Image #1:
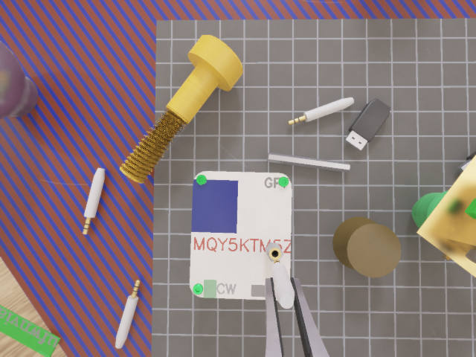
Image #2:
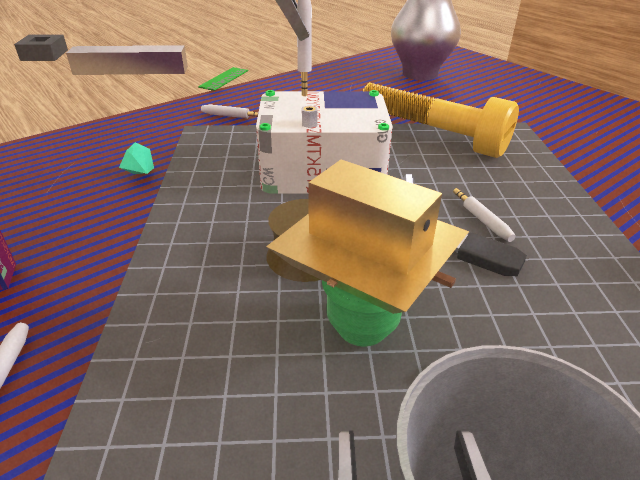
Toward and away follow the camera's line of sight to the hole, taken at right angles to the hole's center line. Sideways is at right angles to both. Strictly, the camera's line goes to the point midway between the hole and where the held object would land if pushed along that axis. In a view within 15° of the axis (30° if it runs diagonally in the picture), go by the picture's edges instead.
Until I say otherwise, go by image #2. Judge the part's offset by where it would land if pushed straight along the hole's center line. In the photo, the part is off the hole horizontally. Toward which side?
The left side
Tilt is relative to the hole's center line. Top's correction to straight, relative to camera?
3° toward the camera.
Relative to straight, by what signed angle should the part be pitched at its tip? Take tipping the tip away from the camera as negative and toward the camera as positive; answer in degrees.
-3°
